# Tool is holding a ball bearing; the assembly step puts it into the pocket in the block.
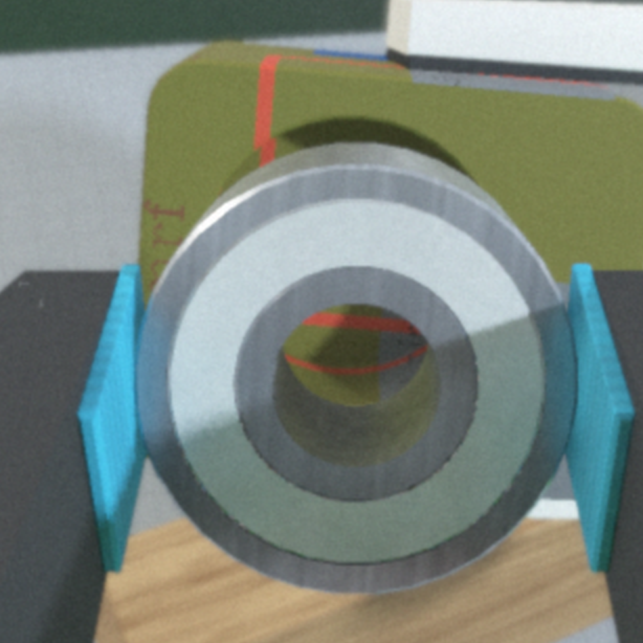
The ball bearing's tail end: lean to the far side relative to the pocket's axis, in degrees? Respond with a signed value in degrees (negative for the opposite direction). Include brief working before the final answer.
If it were straight, the ball bearing would be seen about 19° from end-on
It's seen about 16° from end-on
Its tail end leans 19 - 16 = 3° to the near side, so its leading end points to the far side
Answer: -3

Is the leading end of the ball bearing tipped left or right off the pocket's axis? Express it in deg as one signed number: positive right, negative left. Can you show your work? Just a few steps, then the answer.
Leading end at (355, 334)
10 mm back along its center line: (356, 376)
If it were straight, that would be at (356, 383)
The difference has a component of 0.1 px left
At about 14.72 px/mm, that's 0.1 / 14.72 = 0.0 mm
Its tail end leans asin(0.0 / 10) = 0° that way
Answer: 0

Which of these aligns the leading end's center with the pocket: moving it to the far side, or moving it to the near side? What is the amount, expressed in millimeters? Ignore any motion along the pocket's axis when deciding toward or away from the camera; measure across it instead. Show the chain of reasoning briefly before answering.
Leading end at (355, 334), pocket at (348, 265)
Gap along the axis ≈ 27.9 mm
Pushed straight in, it lands at (353, 243)
Its miss has a component of 22.4 px to the near side
Scale that way ≈ 9.58 px/mm
Offset = 22.4 / 9.58 = 2.3 mm
Answer: Far side, 2.3 mm
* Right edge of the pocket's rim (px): (496, 264)
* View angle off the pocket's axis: 16 deg
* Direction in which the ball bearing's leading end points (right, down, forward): [-0.01, -0.12, 0.99]
